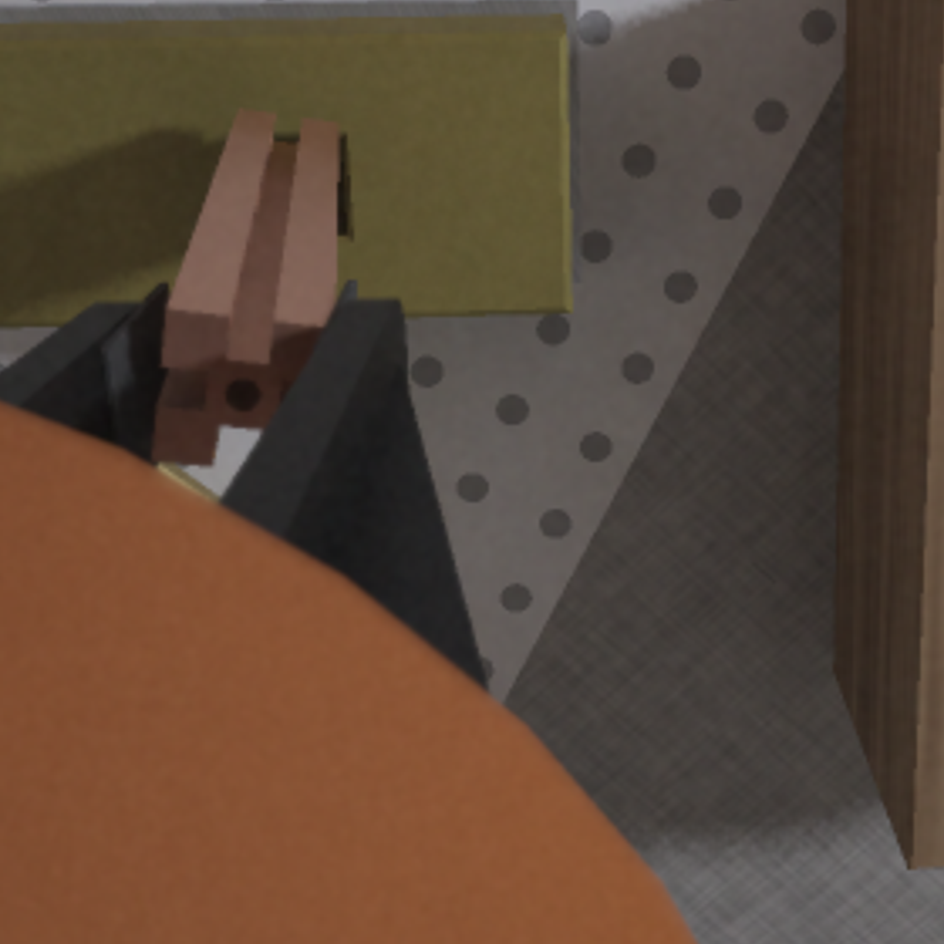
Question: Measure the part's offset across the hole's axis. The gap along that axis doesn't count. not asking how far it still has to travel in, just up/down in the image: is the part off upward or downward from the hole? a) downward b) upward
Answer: b
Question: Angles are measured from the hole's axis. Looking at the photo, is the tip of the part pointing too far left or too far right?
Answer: It's pointing too far left.
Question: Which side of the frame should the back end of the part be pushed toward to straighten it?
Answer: Left
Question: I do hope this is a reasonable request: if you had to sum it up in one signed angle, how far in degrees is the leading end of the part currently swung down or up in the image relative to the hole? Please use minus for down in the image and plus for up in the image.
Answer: +2°
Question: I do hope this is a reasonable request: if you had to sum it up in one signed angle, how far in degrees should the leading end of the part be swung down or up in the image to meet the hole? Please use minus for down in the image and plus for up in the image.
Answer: -2°
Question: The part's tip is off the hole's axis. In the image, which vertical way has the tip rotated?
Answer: Up
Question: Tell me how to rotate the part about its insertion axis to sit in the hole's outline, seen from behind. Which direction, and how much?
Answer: Counterclockwise, 11 degrees
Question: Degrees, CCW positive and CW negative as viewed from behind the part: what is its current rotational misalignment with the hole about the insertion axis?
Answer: -11°
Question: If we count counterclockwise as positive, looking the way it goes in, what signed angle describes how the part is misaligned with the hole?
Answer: -11°
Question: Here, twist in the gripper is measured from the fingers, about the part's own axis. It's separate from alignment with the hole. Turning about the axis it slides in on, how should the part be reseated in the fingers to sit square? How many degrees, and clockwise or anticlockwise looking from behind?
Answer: 11 degrees anticlockwise
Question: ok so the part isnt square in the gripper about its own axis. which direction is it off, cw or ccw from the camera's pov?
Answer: cw
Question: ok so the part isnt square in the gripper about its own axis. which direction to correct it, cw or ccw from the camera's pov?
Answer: ccw
